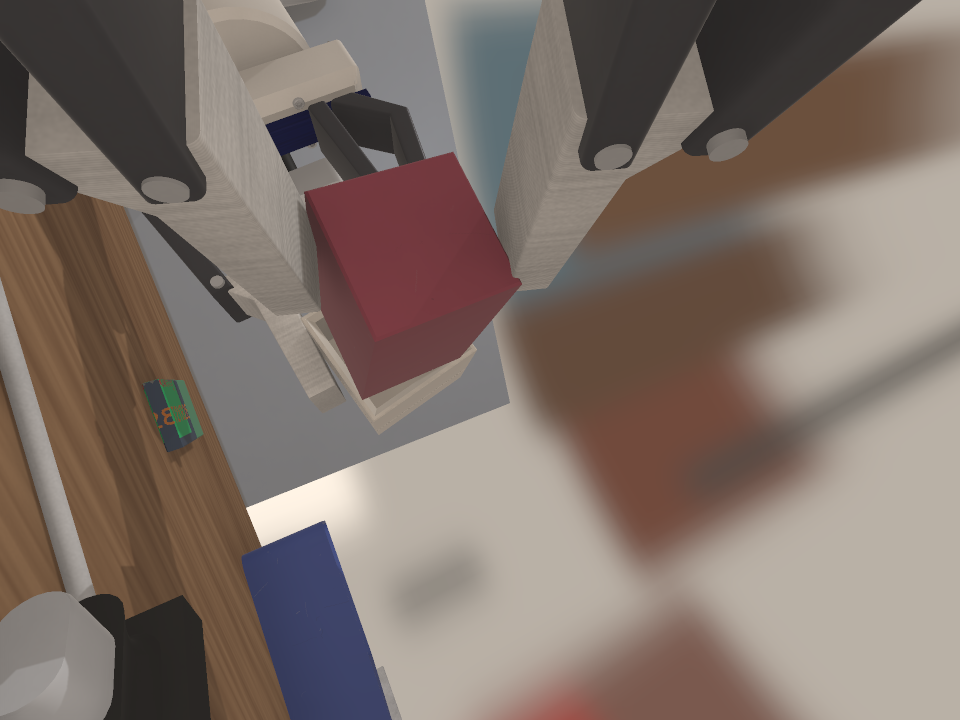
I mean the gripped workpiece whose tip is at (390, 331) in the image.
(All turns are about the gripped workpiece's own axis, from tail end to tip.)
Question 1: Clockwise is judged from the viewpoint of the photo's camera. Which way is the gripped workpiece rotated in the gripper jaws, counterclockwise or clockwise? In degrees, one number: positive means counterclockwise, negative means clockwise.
18.9
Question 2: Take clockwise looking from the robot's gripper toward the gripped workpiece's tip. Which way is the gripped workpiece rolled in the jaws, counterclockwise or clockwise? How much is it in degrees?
Counterclockwise, 18.9°
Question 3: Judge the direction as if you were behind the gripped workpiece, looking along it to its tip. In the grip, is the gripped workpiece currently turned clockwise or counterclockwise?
Counterclockwise
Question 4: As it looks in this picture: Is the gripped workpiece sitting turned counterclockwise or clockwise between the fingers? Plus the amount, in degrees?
Counterclockwise, 18.9°
